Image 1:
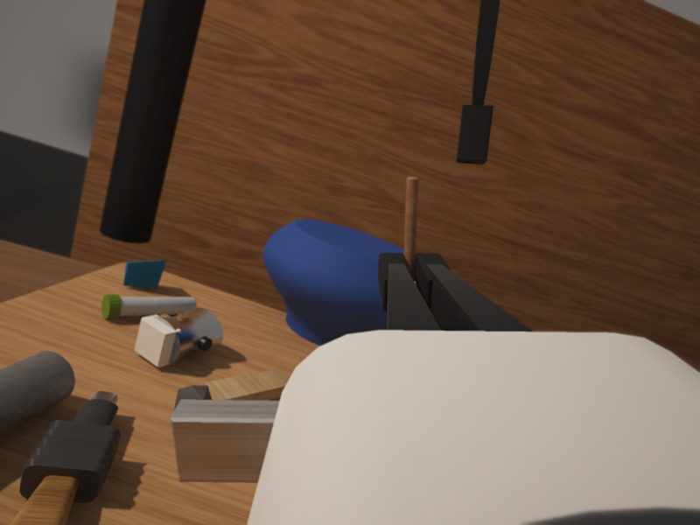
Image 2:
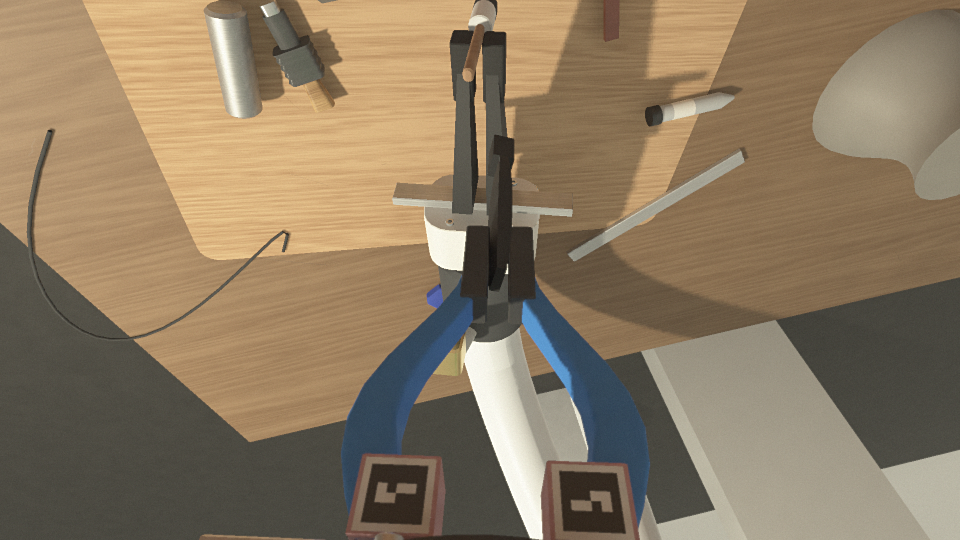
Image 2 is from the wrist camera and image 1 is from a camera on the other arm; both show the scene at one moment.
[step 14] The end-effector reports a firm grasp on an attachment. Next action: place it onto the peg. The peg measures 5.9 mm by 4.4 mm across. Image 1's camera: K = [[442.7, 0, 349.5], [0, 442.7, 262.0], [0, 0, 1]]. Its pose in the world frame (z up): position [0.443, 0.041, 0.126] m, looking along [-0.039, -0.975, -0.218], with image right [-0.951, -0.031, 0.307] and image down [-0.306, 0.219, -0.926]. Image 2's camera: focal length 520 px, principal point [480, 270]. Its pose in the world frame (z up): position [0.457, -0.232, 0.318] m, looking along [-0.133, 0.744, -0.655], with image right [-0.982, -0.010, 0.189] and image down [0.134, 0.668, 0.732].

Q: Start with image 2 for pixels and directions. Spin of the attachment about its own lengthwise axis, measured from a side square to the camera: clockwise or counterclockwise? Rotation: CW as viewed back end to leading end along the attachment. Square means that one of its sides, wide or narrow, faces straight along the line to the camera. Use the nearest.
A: Clockwise
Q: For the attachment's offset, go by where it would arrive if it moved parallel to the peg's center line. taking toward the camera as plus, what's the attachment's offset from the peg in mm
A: -25.4 mm
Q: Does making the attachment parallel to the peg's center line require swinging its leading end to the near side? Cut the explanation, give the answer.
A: Yes
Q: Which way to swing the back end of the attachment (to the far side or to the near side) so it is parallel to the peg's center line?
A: Far side
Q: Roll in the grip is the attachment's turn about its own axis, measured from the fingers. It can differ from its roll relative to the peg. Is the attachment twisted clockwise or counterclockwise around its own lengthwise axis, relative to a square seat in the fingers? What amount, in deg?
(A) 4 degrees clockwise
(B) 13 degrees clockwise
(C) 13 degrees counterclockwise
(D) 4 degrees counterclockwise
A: B
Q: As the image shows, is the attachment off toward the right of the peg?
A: Yes
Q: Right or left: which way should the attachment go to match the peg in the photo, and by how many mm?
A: Left, 19.1 mm
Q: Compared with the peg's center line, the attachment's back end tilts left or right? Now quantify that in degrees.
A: 3 degrees right
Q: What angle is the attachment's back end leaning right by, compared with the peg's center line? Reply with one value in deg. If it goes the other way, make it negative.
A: 3
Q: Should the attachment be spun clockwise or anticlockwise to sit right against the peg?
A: anticlockwise
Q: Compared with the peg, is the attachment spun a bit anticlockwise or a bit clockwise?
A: clockwise
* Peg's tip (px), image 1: [412, 177]
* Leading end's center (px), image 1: [470, 162]
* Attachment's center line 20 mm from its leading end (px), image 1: [478, 95]
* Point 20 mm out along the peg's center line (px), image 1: [414, 121]
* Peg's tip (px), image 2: [467, 75]
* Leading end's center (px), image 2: [501, 146]
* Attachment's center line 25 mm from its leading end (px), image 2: [500, 179]
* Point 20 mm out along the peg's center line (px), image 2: [460, 102]
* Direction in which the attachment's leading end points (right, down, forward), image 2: [0.04, -0.69, 0.73]
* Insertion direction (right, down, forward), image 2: [0.11, -0.74, 0.66]
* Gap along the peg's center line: 5.4 mm
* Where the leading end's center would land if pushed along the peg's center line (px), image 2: [502, 139]
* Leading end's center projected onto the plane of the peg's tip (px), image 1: [469, 180]
